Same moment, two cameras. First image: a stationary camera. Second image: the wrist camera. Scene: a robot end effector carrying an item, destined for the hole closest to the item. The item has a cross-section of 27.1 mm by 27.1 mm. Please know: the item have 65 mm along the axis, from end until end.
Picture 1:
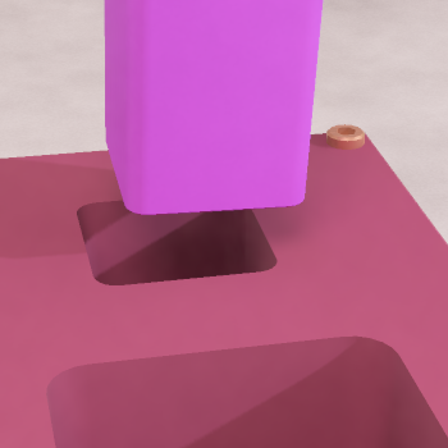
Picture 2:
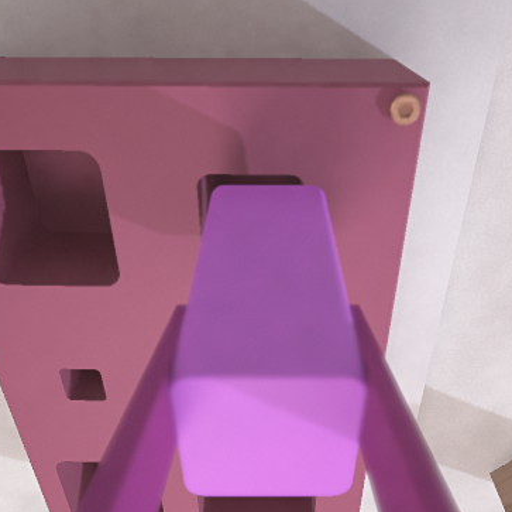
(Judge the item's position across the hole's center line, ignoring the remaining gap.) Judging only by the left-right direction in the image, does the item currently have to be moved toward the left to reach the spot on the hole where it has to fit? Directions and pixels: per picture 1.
Yes
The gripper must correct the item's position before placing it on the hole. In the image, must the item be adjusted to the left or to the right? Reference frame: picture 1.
To the left
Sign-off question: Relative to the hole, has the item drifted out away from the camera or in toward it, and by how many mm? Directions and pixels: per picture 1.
Out away from the camera, 2.4 mm
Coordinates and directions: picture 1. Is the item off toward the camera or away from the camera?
away from the camera
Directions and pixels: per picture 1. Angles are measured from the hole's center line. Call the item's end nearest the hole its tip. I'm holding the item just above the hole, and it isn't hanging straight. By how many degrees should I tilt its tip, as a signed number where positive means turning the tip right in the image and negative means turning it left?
2°
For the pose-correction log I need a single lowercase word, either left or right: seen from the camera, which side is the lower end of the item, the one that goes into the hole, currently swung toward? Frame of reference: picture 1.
left
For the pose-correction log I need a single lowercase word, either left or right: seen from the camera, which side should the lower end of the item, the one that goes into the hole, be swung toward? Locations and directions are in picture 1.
right
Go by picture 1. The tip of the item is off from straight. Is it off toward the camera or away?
away
